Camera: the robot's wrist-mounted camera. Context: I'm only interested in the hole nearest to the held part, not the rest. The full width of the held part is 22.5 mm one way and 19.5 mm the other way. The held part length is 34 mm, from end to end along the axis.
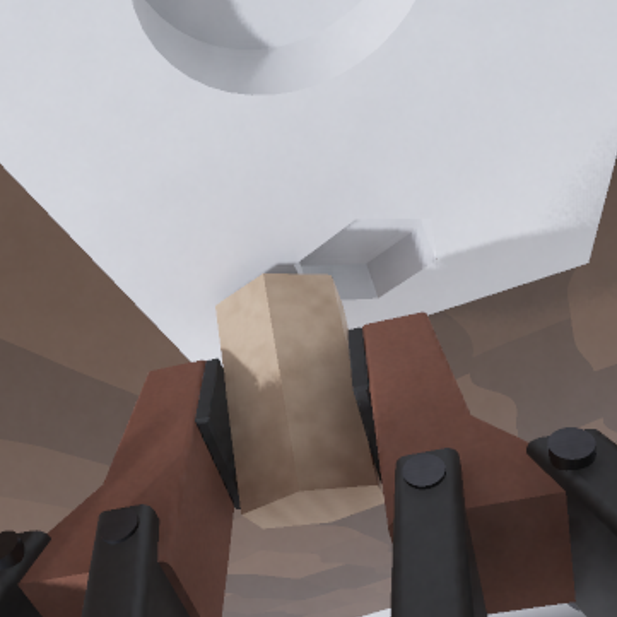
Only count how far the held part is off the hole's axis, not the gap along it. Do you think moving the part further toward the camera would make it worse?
No

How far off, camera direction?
2 mm too far from the camera.

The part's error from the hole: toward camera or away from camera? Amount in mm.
Away from camera, 2 mm.

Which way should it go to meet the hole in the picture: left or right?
Right

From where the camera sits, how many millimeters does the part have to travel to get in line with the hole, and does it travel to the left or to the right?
16 mm, to the right

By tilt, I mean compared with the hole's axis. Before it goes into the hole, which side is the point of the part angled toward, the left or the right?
It's angled toward the right.
